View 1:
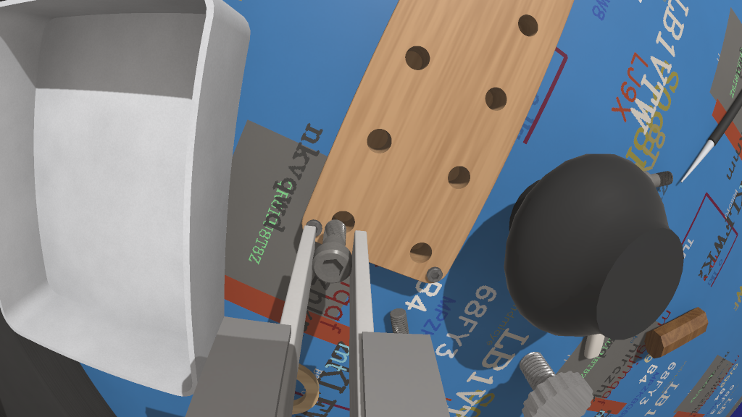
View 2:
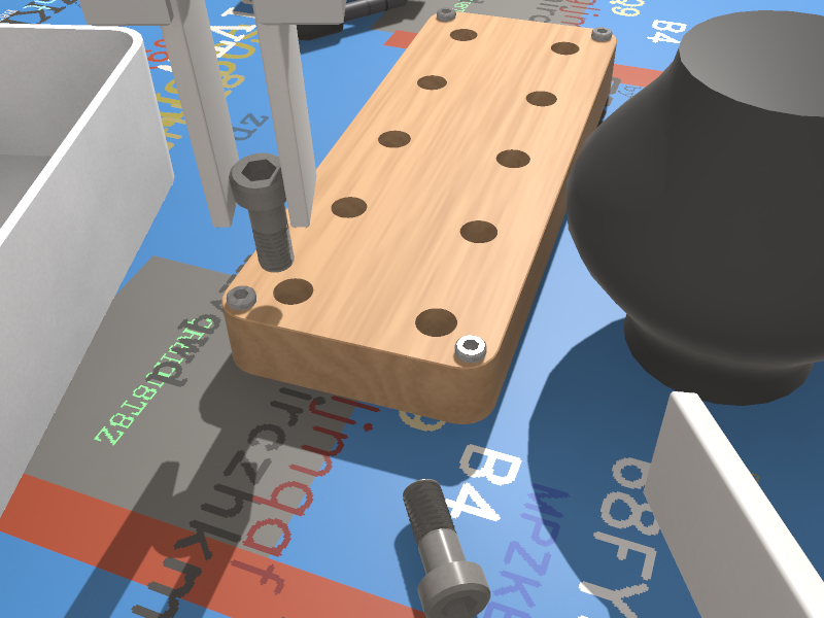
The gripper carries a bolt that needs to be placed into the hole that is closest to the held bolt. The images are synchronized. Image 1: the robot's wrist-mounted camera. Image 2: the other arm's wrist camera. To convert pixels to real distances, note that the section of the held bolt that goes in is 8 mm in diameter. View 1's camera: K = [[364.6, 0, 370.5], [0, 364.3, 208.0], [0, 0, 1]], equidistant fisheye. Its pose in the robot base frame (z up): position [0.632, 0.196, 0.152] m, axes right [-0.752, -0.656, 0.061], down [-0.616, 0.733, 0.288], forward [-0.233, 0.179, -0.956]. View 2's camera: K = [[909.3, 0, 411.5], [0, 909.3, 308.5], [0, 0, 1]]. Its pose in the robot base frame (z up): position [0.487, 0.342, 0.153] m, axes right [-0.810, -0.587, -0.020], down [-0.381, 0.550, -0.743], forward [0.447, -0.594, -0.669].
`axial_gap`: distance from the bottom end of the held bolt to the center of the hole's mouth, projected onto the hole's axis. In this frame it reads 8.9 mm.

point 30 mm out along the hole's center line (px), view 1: [342, 253]
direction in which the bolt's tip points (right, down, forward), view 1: [-0.04, -0.41, 0.91]
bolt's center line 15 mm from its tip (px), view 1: [333, 249]
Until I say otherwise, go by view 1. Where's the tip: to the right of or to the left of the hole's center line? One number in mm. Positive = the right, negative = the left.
-2.7
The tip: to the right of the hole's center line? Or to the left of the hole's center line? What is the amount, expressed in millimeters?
2.7 mm left
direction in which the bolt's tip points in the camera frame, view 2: [0.02, 0.65, 0.76]
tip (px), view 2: [276, 260]
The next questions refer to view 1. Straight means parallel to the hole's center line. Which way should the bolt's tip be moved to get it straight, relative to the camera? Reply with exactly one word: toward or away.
away
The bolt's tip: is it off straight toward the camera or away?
Toward, by 7°.
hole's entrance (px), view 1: [343, 222]
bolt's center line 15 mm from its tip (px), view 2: [267, 211]
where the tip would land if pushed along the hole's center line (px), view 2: [281, 290]
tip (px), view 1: [335, 228]
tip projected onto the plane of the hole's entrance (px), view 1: [336, 221]
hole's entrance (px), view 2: [293, 291]
